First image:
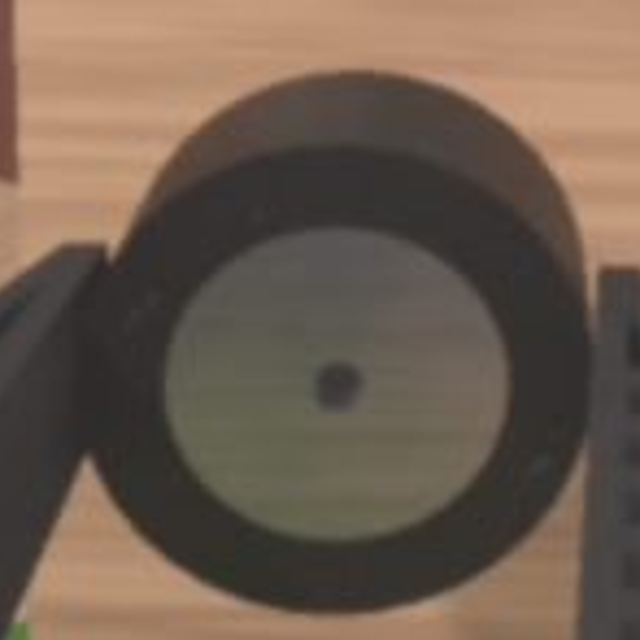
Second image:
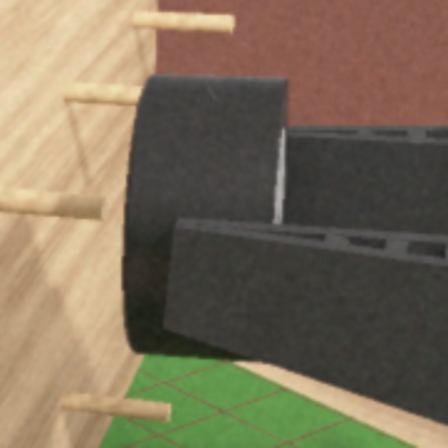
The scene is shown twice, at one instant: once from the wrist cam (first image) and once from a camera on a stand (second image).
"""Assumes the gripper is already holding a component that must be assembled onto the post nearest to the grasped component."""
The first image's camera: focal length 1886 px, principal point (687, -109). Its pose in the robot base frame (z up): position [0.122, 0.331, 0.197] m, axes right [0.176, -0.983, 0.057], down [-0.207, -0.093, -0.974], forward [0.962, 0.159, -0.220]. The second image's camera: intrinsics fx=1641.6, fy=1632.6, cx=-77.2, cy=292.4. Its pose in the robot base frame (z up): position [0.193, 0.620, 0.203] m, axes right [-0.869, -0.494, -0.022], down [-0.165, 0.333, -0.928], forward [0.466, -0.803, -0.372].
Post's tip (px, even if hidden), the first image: (382, 259)
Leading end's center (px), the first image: (358, 284)
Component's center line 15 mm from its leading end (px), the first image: (344, 354)
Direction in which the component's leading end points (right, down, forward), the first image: [-0.08, -0.22, 0.97]
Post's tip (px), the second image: (104, 208)
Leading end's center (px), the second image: (141, 214)
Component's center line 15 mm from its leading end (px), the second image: (236, 219)
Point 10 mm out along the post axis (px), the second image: (166, 213)
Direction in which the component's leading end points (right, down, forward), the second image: [-0.97, -0.07, 0.25]
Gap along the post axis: 6.3 mm
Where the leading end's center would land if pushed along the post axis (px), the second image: (102, 211)
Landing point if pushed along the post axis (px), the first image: (368, 258)
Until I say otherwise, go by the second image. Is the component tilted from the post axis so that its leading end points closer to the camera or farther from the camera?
Closer
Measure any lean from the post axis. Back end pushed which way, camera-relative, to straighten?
Toward the camera.
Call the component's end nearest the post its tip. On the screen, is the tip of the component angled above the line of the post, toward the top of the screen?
No
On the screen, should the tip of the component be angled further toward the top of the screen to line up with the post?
Yes
